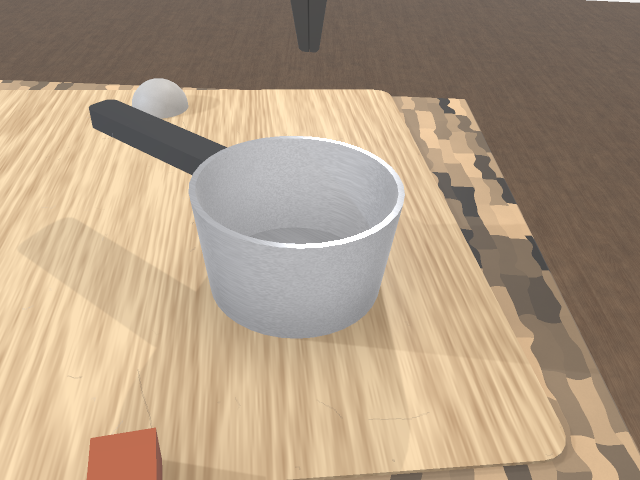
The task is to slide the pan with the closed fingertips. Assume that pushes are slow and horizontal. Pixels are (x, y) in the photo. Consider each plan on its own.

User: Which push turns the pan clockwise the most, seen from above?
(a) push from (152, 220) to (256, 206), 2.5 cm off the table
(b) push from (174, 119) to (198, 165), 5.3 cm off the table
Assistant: (a)

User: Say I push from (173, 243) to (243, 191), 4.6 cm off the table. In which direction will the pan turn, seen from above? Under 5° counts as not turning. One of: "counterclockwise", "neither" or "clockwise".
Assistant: clockwise

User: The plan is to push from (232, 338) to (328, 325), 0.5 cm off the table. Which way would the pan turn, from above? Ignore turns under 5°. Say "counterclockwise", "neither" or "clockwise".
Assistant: counterclockwise

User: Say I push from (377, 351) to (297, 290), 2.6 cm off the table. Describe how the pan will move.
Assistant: It slides, and turns clockwise by about 10° (seen from above).

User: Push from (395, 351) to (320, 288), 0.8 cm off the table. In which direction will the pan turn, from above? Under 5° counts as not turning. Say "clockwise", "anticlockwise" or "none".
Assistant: none

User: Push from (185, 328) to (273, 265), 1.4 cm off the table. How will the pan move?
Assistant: It slides along with almost no turn.

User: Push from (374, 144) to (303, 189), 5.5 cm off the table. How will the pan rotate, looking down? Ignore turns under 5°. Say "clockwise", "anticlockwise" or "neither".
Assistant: neither
